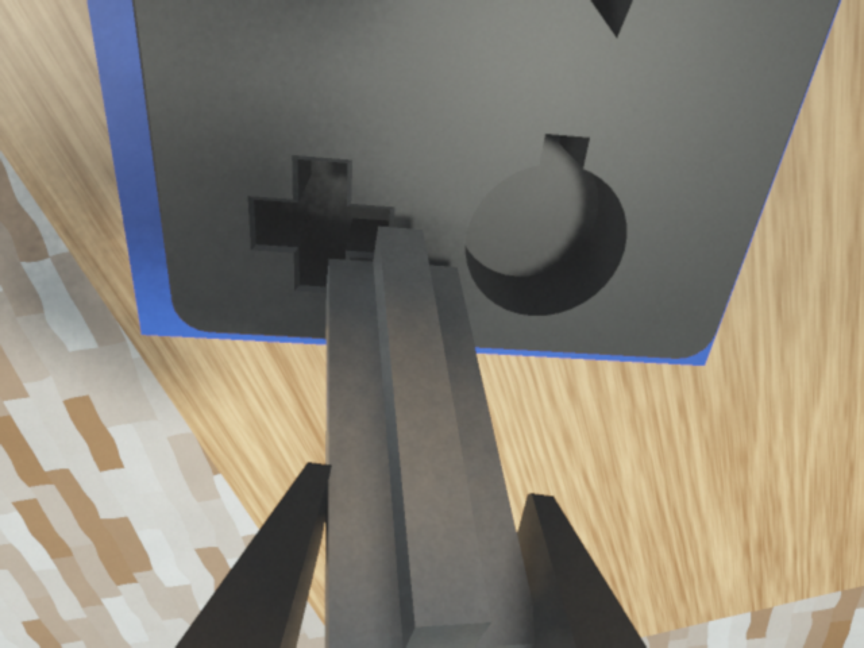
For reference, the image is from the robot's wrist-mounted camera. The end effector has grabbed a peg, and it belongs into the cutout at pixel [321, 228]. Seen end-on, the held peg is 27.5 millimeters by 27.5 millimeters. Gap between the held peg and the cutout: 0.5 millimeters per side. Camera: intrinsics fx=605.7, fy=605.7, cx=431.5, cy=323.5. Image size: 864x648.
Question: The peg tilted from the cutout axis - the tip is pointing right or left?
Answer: left

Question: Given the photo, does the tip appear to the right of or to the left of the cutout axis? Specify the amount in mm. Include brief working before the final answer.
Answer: Tip at [391, 279], cutout at [321, 228]
Gap along the axis ≈ 4.4 mm
Pushed straight in, it lands at [392, 270]
Its miss has a component of 75.8 px right
Scale that way ≈ 4.61 px/mm
Offset = 75.8 / 4.61 = 16.4 mm
So: 16.4 mm right

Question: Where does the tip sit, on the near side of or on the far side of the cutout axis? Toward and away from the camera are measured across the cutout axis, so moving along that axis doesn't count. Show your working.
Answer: Tip at [391, 279], cutout at [321, 228]
Gap along the axis ≈ 4.4 mm
Pushed straight in, it lands at [392, 270]
Its miss has a component of 29.2 px to the far side
Scale that way ≈ 4.22 px/mm
Offset = 29.2 / 4.22 = 6.9 mm
So: far side

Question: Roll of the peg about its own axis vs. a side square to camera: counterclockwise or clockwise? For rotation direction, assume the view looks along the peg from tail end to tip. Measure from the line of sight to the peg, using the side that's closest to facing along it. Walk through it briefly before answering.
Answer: Across its tip, its midline runs from [327, 275] to [453, 282]
Square to the camera, that would run from [328, 285] to [454, 272]
So it's rolled about 12° clockwise
So: clockwise

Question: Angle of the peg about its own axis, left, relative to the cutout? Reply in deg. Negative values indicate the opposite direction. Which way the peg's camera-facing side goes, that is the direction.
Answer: -4

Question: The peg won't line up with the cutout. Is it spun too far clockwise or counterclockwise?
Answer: It's spun 4° too far clockwise.

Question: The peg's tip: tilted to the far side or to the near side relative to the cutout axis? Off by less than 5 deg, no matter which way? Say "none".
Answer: near side

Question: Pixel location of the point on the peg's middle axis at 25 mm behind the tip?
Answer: [401, 367]

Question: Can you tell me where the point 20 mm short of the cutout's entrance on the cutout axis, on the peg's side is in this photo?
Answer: [309, 267]
